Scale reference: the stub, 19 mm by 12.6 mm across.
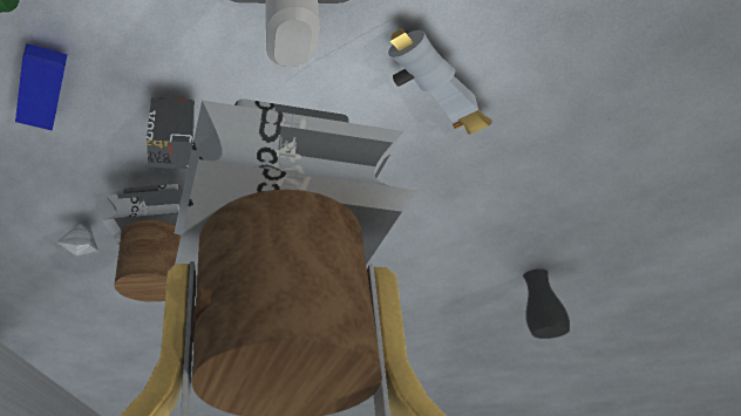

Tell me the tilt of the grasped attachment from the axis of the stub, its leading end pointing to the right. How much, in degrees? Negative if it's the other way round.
-1

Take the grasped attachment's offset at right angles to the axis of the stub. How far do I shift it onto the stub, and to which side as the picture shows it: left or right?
5 mm to the right

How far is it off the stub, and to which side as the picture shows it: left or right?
5 mm to the left

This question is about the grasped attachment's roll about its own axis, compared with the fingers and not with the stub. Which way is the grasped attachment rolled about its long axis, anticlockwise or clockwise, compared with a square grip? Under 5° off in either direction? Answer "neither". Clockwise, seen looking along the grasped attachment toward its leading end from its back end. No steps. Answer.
clockwise

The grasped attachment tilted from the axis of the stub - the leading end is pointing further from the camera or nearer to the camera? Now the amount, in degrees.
further, 5°

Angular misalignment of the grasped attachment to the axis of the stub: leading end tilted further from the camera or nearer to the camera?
further

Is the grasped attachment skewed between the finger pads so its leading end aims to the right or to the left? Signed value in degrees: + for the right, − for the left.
-1

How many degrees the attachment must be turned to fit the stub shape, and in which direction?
11° counterclockwise
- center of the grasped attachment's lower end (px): (275, 156)
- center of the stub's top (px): (292, 44)
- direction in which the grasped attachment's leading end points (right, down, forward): [0.02, -0.80, 0.60]
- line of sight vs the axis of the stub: 43°
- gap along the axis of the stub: 34 mm
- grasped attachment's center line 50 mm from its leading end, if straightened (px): (280, 385)
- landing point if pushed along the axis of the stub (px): (273, 44)
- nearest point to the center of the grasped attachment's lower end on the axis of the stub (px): (297, 156)
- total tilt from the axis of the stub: 6°
